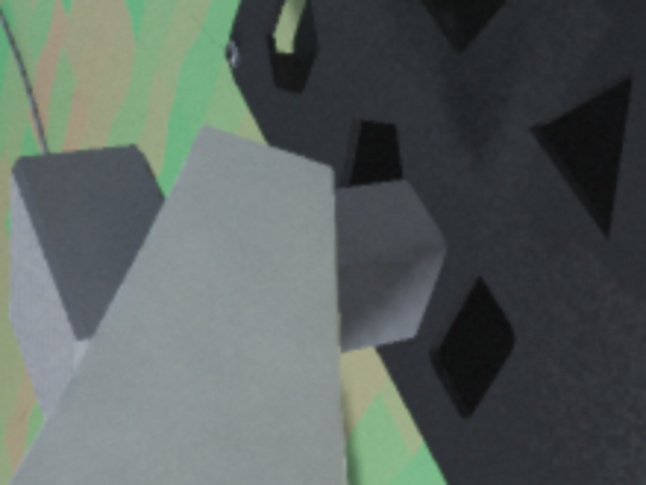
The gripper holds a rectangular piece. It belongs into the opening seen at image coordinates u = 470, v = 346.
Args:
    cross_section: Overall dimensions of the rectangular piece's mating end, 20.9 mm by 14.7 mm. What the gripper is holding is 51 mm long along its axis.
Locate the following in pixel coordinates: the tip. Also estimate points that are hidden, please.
(407, 260)
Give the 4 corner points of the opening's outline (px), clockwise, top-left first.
(474, 265), (519, 338), (465, 426), (425, 354)
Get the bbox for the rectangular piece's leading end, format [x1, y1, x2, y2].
[371, 172, 449, 343]
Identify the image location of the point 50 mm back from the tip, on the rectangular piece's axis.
(46, 326)
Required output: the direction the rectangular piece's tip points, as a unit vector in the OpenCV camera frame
[0.82, -0.17, 0.54]
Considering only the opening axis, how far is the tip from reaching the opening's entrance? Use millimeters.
17.8 mm
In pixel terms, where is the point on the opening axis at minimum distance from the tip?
(374, 358)
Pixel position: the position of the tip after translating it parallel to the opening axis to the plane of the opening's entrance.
(505, 253)
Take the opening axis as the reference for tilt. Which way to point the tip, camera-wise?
Away from the camera.
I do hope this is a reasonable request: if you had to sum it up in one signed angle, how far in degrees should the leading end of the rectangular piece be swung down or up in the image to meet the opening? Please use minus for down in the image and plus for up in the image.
-6°
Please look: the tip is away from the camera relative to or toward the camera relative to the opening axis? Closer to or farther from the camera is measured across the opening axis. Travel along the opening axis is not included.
toward
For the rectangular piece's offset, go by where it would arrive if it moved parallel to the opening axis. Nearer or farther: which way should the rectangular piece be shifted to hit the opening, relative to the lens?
Farther
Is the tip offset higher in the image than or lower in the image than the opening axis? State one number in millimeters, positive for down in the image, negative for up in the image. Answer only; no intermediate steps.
-14.1
